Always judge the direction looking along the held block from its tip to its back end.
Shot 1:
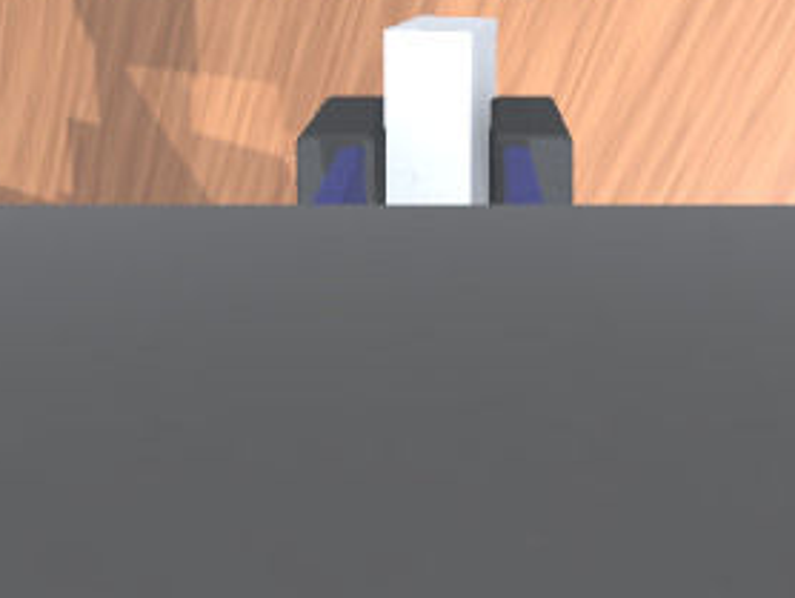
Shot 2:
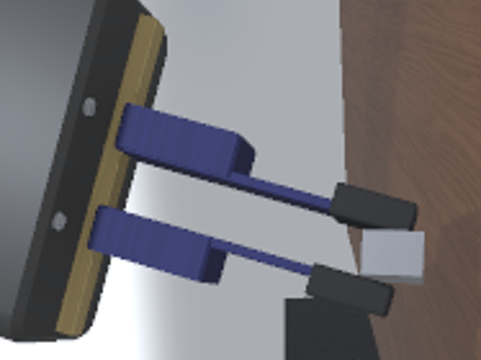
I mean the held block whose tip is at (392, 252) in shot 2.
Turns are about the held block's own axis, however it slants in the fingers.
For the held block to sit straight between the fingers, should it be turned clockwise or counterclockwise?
clockwise

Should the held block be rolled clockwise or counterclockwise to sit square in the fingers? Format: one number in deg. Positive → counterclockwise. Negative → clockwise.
-14
